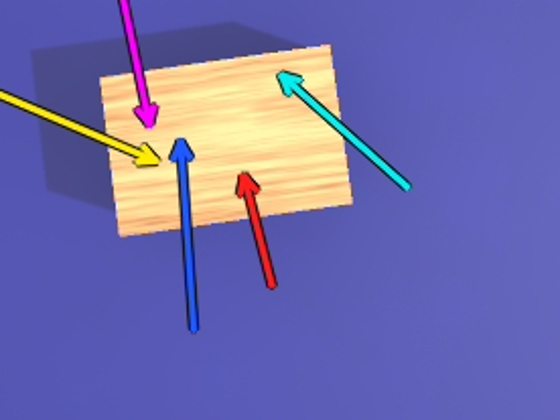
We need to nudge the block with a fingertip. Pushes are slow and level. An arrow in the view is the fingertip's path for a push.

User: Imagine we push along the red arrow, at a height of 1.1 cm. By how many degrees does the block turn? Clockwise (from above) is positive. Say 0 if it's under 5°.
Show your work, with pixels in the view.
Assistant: The push goes from [271, 285] to [244, 176].
In the view, it goes mostly up.
The center of mass is at [232, 138].
The push's line passes through the center of mass.
Pushing up, through the center of mass, slides it with almost no turn.
Answer: 0
